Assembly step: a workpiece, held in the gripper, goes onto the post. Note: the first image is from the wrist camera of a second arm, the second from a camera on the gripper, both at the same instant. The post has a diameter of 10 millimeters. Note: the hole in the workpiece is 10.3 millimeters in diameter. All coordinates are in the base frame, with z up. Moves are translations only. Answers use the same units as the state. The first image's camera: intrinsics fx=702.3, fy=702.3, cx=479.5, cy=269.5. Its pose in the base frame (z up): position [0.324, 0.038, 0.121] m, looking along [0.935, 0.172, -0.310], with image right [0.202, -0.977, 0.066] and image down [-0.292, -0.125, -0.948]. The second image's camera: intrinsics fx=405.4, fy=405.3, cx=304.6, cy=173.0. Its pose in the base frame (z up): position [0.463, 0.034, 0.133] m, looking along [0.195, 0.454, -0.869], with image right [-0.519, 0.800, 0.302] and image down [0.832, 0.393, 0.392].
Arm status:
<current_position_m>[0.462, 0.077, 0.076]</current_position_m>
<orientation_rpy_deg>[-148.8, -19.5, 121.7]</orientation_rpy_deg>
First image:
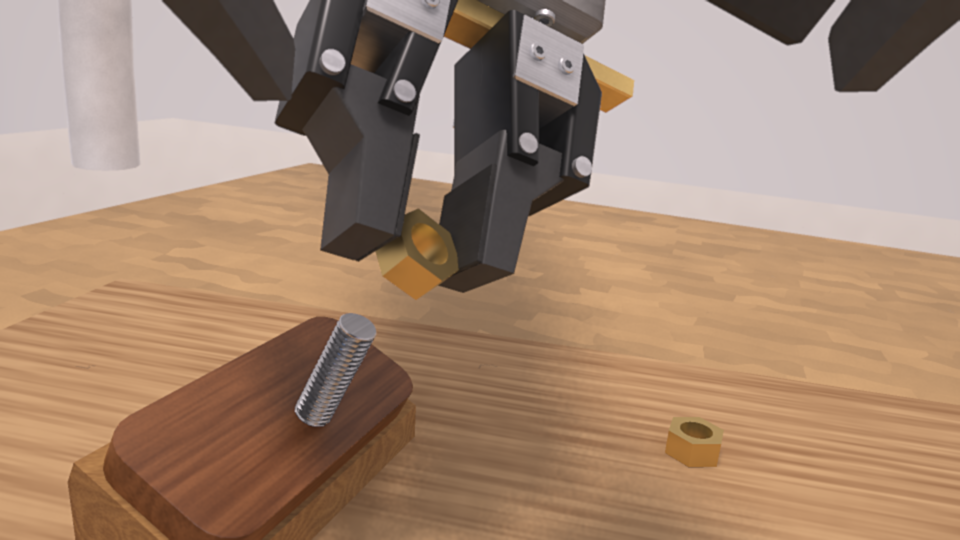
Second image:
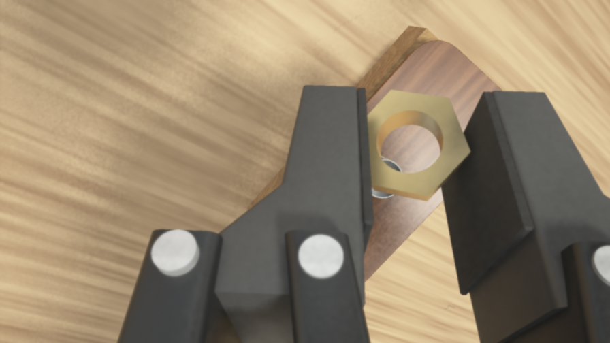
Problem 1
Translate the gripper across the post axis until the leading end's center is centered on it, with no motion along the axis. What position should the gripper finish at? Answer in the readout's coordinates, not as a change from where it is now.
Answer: [0.469, 0.080, 0.078]

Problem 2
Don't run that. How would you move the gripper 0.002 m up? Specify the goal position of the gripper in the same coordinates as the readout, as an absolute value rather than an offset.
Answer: [0.462, 0.077, 0.078]

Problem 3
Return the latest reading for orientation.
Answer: [-148.8, -19.5, 121.7]
